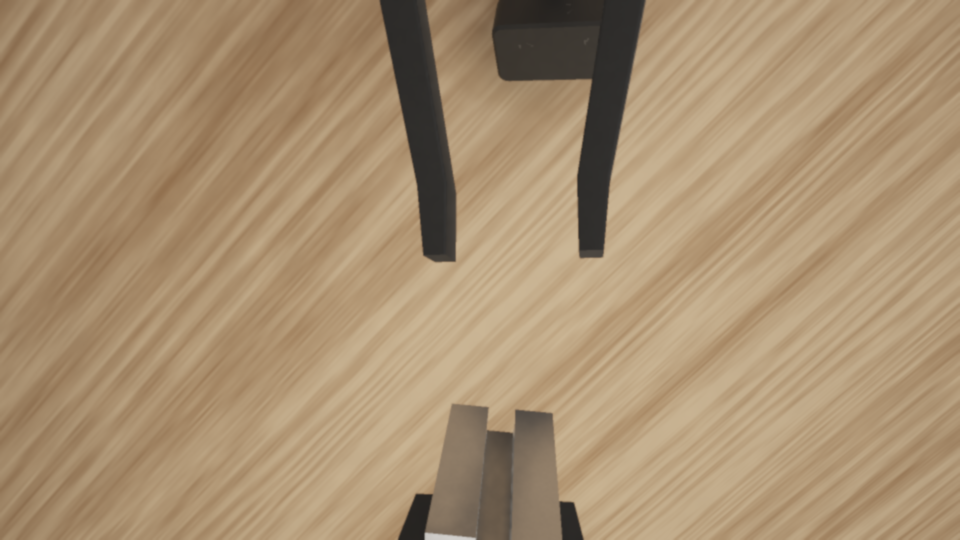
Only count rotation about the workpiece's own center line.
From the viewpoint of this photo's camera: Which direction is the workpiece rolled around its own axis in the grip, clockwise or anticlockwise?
clockwise
